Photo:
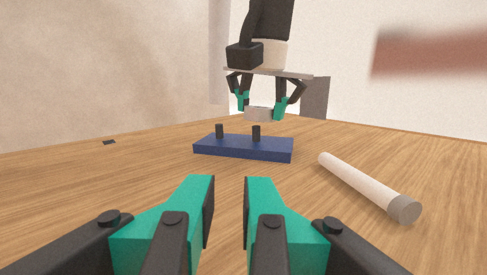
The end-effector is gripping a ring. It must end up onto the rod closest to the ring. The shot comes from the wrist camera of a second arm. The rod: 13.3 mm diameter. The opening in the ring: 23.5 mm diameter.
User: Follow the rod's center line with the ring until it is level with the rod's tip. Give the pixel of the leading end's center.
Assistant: [259, 126]
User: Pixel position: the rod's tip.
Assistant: [256, 126]
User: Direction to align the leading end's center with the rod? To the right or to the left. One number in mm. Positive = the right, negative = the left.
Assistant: -5.1
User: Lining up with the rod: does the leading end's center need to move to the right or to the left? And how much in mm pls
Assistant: 5.1 mm left
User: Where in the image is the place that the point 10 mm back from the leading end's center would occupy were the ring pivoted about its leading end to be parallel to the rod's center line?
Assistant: [259, 113]
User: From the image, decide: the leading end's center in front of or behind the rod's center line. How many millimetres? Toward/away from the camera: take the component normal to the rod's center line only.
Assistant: Unclear from this view: somewhere between 23.0 mm in front and 4.0 mm behind. A closer look or another angle would help.
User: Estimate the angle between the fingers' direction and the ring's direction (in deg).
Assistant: 9
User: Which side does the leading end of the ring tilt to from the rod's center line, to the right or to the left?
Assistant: left
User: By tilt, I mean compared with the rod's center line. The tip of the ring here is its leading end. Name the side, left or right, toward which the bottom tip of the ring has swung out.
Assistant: left
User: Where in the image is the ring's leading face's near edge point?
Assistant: [259, 122]
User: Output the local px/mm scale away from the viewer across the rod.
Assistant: 0.2
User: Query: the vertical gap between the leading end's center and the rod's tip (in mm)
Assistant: 11.5
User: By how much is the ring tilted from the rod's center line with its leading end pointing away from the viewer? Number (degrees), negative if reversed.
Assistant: -4
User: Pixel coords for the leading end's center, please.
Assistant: [259, 119]
